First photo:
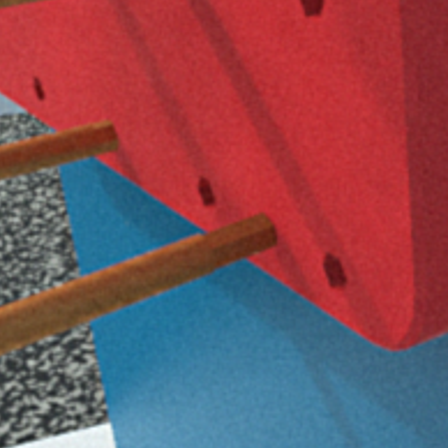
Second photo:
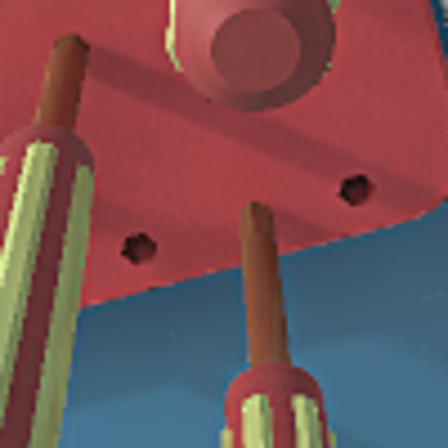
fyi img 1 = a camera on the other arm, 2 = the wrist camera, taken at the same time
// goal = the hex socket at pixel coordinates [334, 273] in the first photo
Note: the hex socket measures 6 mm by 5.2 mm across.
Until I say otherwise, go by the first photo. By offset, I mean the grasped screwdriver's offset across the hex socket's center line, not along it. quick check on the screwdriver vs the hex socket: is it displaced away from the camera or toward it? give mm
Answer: away from the camera, 14.1 mm

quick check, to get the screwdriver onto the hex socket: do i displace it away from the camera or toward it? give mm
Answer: toward the camera, 14.1 mm

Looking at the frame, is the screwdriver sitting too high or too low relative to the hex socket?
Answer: Too high

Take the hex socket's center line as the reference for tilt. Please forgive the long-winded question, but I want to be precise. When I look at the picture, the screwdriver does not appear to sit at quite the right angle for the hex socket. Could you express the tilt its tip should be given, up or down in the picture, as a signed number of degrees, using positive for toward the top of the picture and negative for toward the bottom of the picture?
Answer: -3°
